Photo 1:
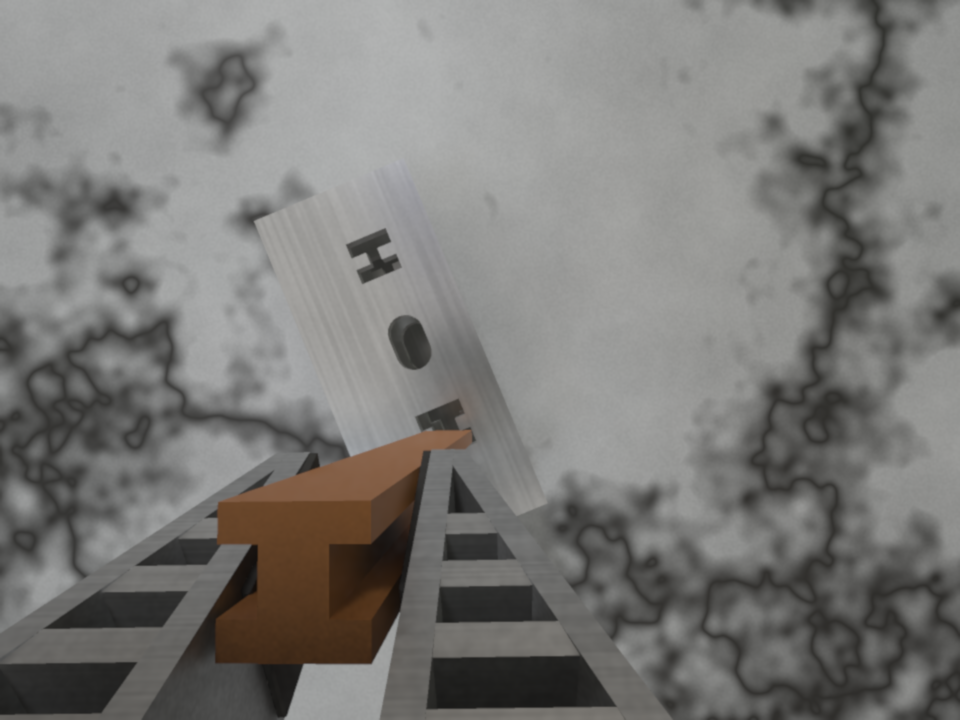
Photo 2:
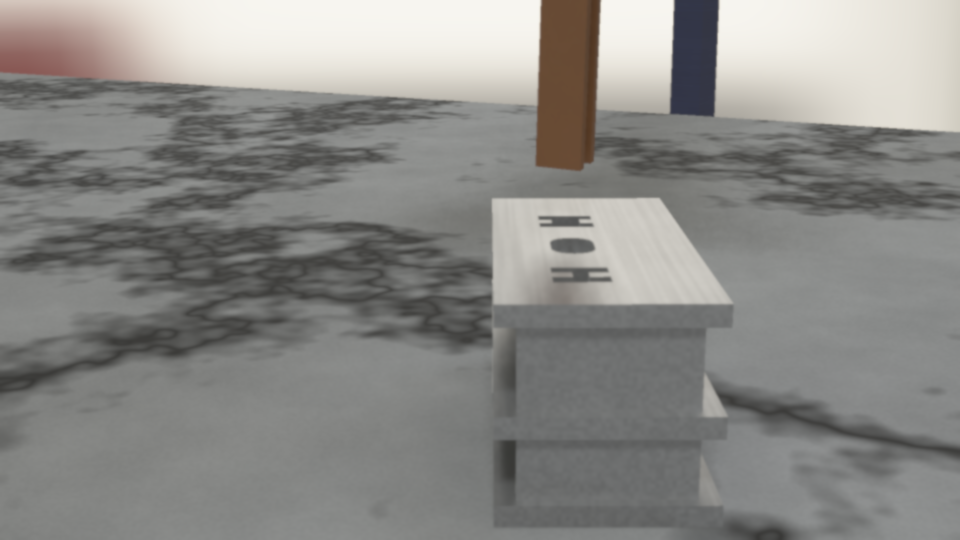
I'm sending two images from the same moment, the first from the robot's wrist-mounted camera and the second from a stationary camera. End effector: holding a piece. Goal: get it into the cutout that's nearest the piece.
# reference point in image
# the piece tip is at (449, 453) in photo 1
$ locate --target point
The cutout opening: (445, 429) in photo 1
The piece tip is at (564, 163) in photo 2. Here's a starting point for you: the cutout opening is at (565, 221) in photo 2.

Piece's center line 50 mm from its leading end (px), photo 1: (392, 500)
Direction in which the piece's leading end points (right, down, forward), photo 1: [0.06, 0.08, 1.00]
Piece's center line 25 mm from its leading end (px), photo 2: (569, 34)
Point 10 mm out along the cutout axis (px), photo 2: (566, 170)
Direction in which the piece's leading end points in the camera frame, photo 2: [-0.01, 0.95, 0.32]
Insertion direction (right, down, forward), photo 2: [0.00, 0.97, 0.25]
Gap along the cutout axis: 11 mm
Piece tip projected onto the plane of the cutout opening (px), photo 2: (564, 217)
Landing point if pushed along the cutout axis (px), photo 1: (452, 446)
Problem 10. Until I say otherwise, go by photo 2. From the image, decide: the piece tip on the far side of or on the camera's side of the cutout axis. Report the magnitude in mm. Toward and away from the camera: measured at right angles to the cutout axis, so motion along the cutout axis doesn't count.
Far side, 4 mm
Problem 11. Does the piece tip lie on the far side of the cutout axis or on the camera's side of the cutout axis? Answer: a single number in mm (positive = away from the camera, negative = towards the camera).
4
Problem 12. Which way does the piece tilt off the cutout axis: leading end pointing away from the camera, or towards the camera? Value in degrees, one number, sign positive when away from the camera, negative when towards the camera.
4
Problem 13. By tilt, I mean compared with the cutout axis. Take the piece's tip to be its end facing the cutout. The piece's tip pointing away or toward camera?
away
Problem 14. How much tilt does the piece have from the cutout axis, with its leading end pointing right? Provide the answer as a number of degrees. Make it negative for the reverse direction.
-1
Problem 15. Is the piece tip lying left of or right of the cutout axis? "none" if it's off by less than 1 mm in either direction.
none
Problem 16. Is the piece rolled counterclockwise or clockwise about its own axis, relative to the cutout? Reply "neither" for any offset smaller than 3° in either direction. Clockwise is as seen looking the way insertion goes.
Clockwise
